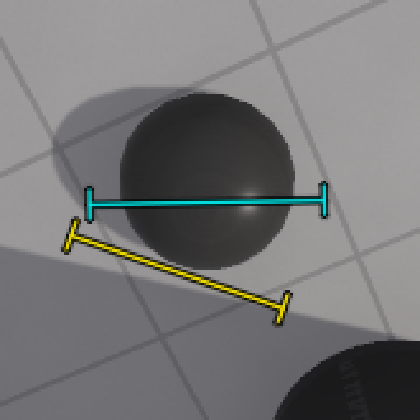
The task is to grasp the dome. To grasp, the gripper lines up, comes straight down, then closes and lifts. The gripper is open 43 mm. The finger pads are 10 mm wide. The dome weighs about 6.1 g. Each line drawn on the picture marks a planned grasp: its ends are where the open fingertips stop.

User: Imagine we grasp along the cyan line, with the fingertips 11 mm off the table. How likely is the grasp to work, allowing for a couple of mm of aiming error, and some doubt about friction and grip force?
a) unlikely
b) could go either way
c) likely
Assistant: a
